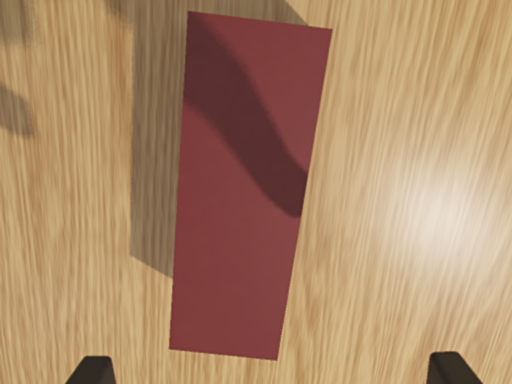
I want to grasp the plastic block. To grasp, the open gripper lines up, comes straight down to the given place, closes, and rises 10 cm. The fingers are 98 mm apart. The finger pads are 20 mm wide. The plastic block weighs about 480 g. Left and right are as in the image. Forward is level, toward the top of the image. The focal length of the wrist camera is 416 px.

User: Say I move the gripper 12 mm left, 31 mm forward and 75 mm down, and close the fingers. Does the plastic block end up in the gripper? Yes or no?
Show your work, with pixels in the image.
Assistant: Open fingertips: (136, 204) and (349, 199)
Their height above the table: 54 mm
Way in: clear.
The fingers overlap it by 4 mm from their tips.
Width at the pads: 59 mm
Once gripped, the pads press on it about 10° from head-on.
Weight: about 480 g
Center of mass: (242, 190), 4 mm horizontally from the middle of where it's gripped
The pads can hold that.
Answer: Yes

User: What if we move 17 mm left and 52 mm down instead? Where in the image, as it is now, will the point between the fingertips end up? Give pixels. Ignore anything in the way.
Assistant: (229, 287)

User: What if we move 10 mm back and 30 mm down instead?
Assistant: (268, 340)

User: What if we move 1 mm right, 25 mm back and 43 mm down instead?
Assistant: (269, 348)

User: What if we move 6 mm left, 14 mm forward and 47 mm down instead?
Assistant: (254, 263)

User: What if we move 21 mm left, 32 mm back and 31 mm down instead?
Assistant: (216, 381)

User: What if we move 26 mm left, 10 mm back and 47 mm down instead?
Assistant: (207, 314)
